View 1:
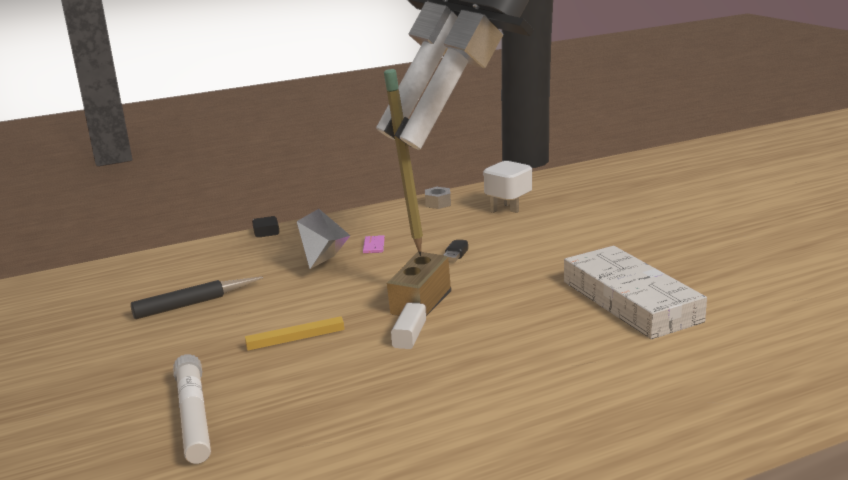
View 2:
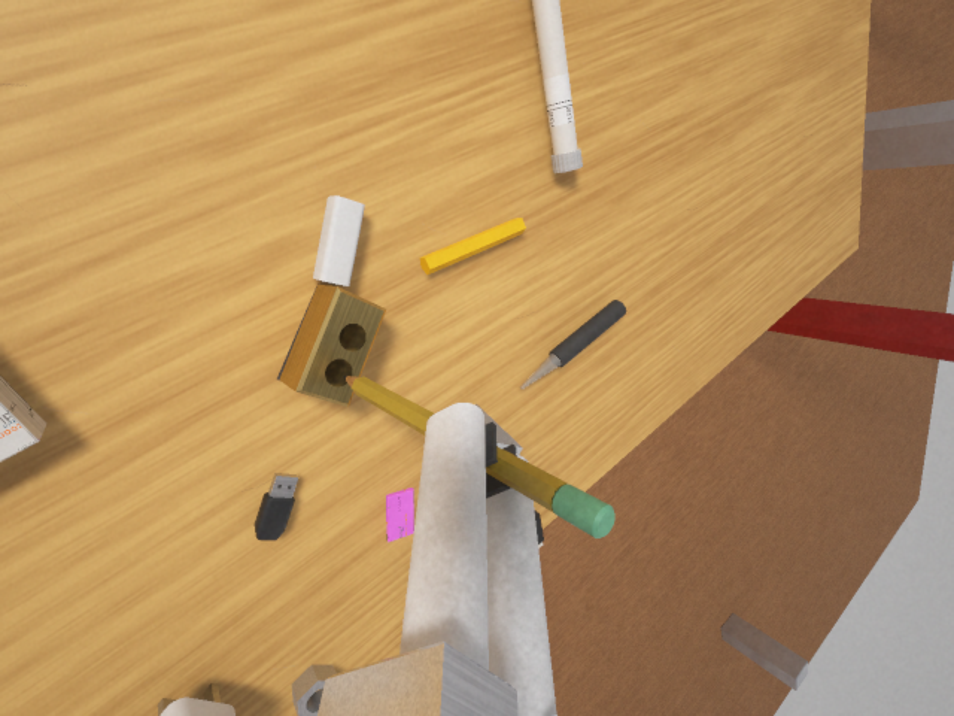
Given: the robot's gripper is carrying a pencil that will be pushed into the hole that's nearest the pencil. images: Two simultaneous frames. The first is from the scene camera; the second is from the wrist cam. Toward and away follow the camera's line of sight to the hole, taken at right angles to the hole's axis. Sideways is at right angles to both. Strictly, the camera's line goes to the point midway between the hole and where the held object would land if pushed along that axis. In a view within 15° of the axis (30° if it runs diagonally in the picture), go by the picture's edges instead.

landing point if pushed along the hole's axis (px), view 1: x=420, y=259
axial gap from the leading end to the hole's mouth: 3.7 mm
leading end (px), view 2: x=344, y=376
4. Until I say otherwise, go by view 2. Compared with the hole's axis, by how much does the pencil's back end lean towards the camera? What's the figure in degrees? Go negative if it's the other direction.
-5.4
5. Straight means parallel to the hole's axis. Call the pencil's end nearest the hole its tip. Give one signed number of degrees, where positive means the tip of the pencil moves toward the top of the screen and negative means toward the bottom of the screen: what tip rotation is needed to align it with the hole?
-1.6
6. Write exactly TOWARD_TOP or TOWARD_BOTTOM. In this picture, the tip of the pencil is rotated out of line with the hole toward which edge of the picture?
TOWARD_TOP
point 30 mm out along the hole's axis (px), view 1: x=418, y=226
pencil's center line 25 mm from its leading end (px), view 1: x=415, y=226
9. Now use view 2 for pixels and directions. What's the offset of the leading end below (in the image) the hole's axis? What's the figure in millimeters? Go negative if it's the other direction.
0.5
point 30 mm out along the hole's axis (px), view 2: x=364, y=385
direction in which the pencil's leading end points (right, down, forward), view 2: [-0.63, -0.22, 0.75]
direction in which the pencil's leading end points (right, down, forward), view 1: [0.15, 0.91, 0.38]
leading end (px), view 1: x=420, y=255
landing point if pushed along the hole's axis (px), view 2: x=341, y=375
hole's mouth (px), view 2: x=339, y=373
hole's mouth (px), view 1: x=422, y=260
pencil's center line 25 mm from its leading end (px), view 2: x=369, y=390
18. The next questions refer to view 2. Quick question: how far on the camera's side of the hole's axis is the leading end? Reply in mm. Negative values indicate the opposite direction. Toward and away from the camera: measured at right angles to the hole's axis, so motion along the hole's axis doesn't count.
-1.6
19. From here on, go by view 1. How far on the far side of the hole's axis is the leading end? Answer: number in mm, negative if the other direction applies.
1.4
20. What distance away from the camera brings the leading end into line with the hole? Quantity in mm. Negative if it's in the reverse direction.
-1.4
